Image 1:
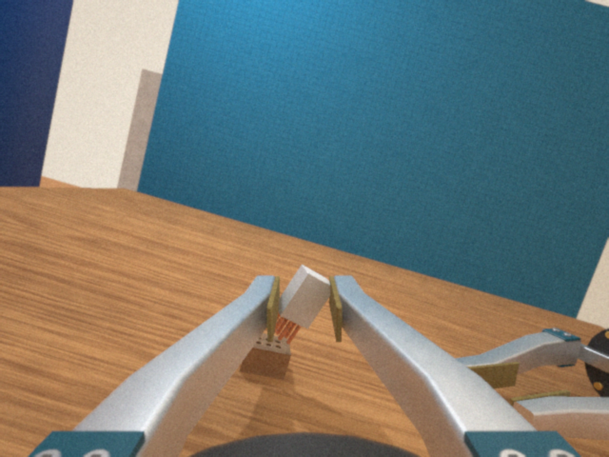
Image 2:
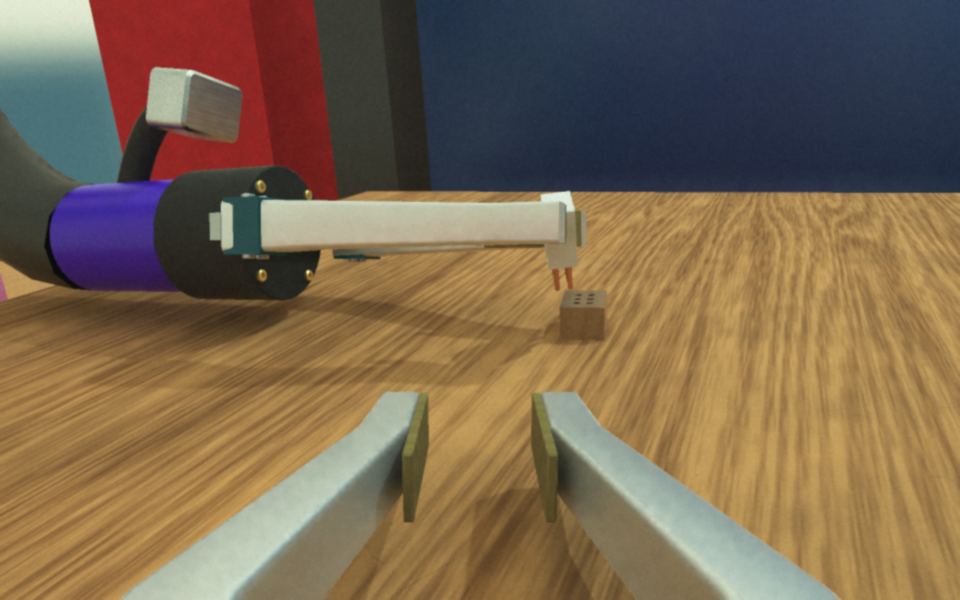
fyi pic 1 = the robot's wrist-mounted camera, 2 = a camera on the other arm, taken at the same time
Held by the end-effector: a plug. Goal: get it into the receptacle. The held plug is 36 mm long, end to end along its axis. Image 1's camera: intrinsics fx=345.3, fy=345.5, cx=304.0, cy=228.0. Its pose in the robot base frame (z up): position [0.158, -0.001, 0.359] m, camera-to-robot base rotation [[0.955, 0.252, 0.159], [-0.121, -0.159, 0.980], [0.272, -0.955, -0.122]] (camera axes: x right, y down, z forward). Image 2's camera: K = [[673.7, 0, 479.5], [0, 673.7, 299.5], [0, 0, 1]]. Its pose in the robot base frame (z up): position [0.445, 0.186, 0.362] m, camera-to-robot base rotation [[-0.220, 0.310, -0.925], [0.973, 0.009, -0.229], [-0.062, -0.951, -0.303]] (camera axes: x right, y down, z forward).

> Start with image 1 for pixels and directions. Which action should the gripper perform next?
Swing the plug's top 17 degrees left and 3 degrees closer to the camera, pivoting on its tip. Roll it 12 degrees clockwise, as seen from its top. Move the plug 4 mm left and 8 mm farther from the camera. Then slide it straight in.

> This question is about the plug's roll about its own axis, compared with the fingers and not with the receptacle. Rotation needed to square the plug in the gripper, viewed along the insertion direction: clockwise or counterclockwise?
Clockwise

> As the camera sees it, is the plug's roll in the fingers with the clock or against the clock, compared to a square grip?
against the clock
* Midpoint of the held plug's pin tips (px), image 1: (278, 336)
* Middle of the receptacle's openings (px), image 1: (268, 342)
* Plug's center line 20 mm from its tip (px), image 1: (300, 302)
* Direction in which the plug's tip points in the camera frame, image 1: [-0.55, 0.83, 0.07]
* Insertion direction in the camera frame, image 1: [-0.27, 0.95, 0.12]
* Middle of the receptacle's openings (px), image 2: (583, 298)
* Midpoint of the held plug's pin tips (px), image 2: (562, 281)
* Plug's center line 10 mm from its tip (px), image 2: (561, 260)
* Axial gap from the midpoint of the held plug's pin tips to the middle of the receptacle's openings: 8 mm
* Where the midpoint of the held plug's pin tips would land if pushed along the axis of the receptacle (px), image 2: (563, 300)
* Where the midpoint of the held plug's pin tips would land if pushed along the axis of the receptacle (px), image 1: (273, 351)
